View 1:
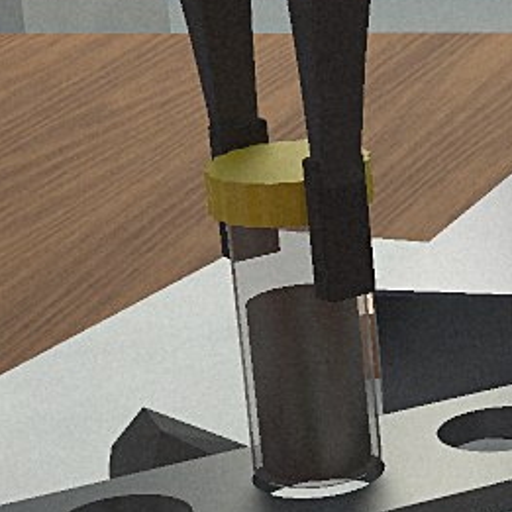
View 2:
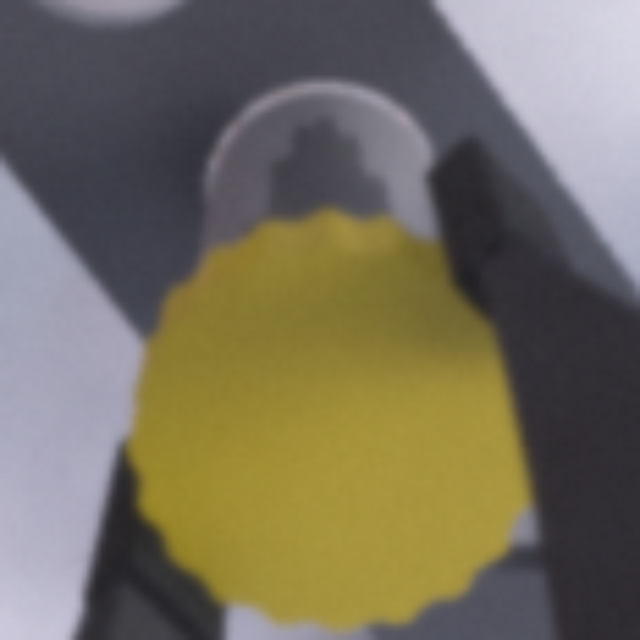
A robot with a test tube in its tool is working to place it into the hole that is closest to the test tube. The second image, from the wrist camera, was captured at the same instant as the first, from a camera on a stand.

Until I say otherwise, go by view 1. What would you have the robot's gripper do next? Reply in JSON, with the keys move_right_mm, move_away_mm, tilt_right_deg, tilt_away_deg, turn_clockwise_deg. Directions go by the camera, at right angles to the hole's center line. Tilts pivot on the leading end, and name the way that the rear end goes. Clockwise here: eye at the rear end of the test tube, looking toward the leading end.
{"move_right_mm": 0.0, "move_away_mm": 0.0, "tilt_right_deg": 0, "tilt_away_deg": 0, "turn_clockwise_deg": 0}
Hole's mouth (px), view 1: [318, 472]
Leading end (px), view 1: [318, 467]
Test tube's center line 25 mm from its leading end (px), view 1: [307, 361]
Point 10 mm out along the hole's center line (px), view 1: [314, 430]
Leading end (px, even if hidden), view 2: [324, 200]
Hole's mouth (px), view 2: [323, 197]
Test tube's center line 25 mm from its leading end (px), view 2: [327, 266]
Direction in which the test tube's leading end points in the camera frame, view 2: [0.00, -0.21, 0.98]
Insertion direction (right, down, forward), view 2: [0.00, -0.21, 0.98]
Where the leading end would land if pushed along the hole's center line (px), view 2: [323, 197]
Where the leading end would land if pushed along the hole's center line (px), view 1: [318, 472]
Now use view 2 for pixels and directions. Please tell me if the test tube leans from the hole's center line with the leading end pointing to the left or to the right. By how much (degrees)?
0 deg
